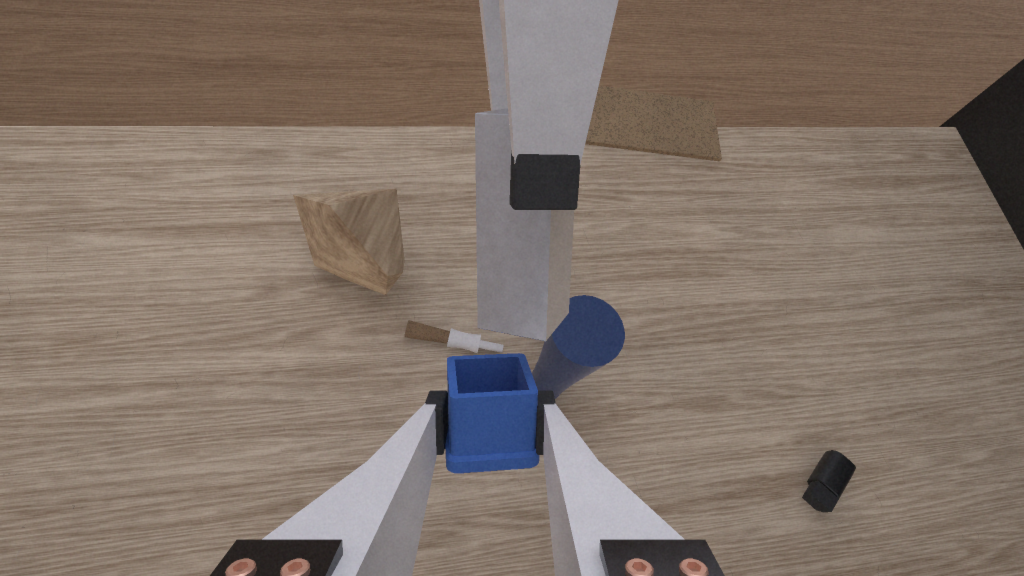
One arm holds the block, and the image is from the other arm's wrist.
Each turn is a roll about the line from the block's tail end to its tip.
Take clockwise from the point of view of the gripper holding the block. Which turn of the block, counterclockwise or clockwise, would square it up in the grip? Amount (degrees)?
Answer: counterclockwise, 31°
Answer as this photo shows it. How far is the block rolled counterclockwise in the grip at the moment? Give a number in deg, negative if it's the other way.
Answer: -31
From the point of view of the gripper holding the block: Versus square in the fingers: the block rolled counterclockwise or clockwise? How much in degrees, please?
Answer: clockwise, 31°
